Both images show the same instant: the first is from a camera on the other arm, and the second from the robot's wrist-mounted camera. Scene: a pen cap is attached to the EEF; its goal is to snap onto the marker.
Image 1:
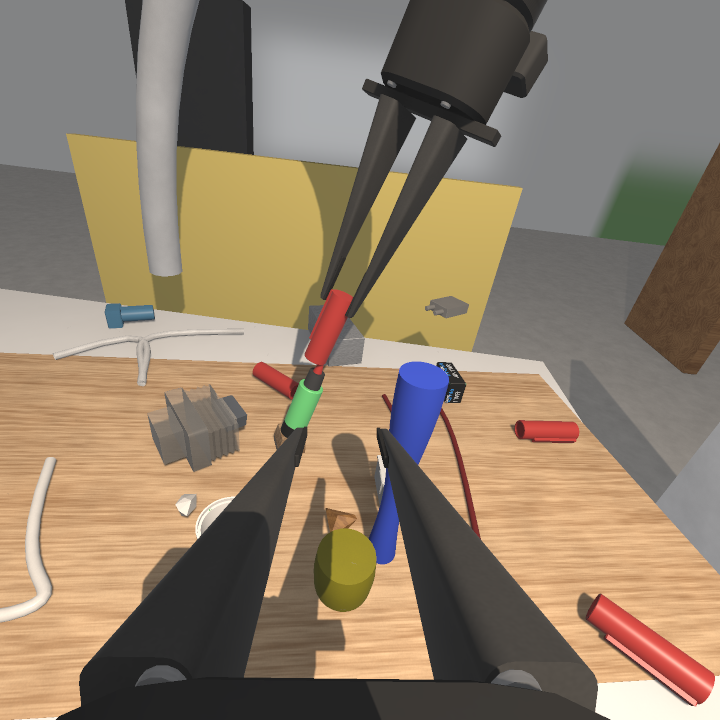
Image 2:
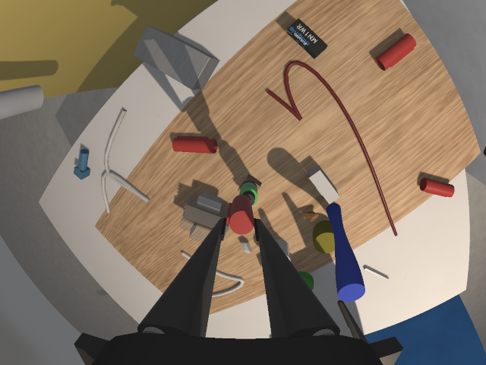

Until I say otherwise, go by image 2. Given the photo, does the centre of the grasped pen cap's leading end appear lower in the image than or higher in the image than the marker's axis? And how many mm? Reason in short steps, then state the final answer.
Leading end at (241, 203), marker at (248, 202)
Gap along the axis ≈ 0.5 mm
Pushed straight on, it lands at (241, 203)
Its miss has a component of 1.3 px down in the image
Scale that way ≈ 1.09 px/mm
Offset = 1.3 / 1.09 = 1.2 mm
So: lower, 1.2 mm
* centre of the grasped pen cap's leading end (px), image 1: (315, 358)
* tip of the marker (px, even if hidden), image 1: (321, 362)
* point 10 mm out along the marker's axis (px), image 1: (326, 351)
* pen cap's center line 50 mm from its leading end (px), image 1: (343, 297)
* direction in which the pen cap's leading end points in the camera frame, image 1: [-0.41, 0.81, 0.42]
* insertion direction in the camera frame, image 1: [-0.38, 0.83, 0.41]
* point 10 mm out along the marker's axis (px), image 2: (247, 205)
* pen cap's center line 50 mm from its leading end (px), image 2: (241, 222)
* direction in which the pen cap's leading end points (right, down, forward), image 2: [0.00, -0.15, 0.99]
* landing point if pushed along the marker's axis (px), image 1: (314, 359)
